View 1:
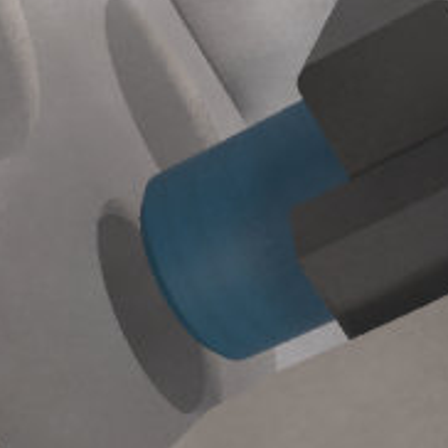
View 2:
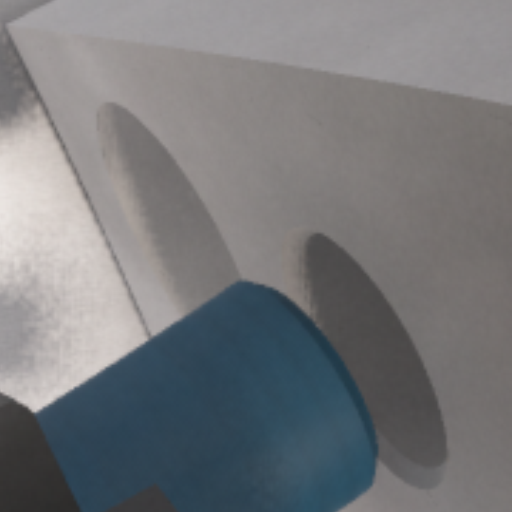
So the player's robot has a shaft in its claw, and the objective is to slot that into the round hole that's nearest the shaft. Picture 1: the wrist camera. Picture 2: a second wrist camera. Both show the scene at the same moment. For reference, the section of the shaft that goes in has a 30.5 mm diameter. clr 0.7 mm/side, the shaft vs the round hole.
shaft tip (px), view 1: x=190, y=271
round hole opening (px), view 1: x=163, y=307
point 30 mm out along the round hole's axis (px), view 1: x=351, y=224
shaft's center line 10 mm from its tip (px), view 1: x=249, y=244
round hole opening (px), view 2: x=360, y=360
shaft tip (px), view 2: x=313, y=378
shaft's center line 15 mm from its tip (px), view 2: x=215, y=445
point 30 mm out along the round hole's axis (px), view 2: x=148, y=485
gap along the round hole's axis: 0.51 cm
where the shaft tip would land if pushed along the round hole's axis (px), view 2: x=346, y=357
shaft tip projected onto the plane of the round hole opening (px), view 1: x=160, y=284
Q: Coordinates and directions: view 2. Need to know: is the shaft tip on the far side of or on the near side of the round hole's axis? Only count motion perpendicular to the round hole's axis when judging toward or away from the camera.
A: far side
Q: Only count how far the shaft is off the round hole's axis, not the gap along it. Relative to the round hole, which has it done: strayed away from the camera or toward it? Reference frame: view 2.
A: away
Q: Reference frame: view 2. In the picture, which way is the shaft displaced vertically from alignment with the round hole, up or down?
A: Up
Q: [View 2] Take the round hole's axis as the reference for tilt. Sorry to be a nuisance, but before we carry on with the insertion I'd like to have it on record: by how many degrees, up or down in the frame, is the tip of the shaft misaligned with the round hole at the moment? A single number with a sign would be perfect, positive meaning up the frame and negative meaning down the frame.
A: +3.7°
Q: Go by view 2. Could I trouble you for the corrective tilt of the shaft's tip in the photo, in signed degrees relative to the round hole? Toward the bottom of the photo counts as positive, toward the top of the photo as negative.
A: +3.7°
